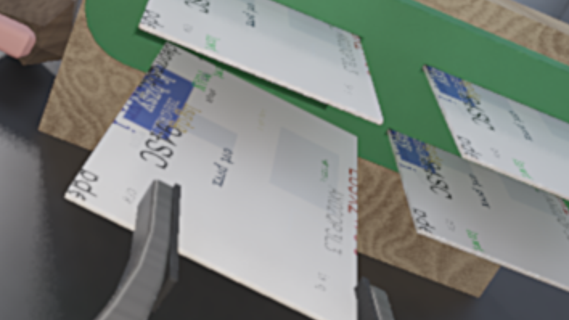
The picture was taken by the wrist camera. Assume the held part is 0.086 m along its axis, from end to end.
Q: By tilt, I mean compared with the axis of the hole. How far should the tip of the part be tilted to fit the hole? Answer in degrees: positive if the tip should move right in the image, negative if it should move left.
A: -6°
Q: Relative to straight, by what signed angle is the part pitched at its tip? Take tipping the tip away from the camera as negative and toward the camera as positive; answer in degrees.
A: -2°
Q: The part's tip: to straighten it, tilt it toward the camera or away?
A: Toward, by 2°.
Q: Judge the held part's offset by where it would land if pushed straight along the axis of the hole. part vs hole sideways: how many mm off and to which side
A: 7.8 mm, right
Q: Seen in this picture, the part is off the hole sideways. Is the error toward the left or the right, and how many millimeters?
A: Toward the right, 7.8 mm
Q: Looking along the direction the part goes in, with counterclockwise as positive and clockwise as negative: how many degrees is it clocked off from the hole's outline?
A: -3°
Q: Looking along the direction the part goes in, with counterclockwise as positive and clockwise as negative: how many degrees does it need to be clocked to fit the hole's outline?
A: 3°
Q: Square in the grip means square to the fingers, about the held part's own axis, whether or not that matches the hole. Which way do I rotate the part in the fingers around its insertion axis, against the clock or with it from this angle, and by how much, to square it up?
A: With the clock, 6°
